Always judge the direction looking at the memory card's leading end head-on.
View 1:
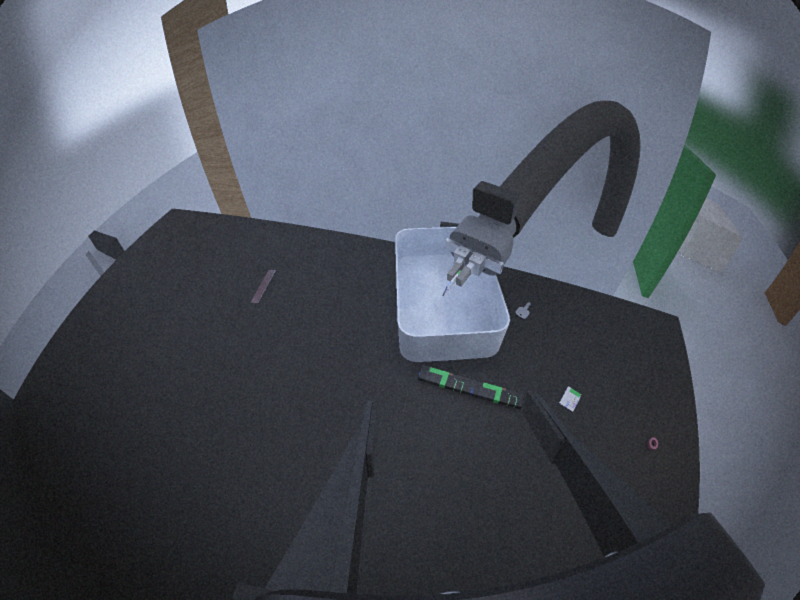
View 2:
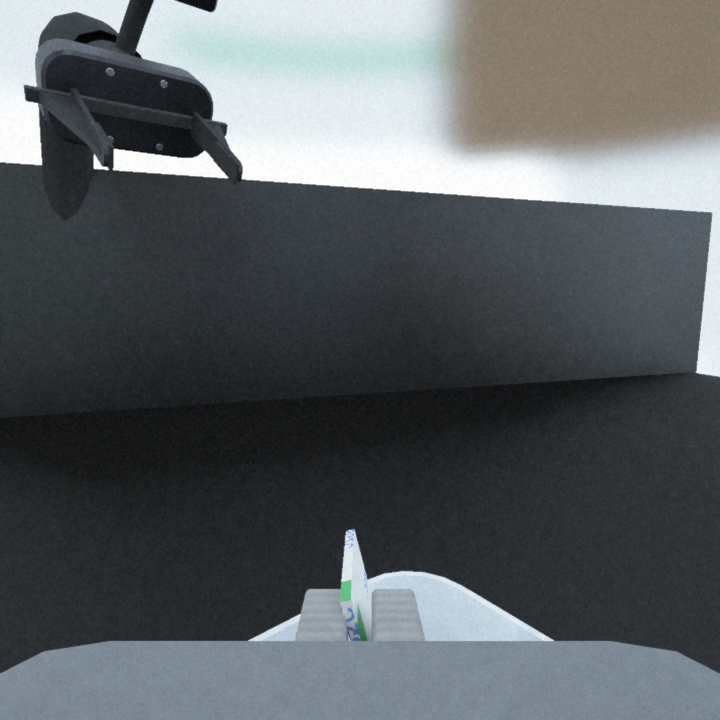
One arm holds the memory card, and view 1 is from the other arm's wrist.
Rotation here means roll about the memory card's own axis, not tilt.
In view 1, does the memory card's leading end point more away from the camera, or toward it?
toward
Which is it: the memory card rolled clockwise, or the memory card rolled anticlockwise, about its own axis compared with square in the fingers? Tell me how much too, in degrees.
14° clockwise
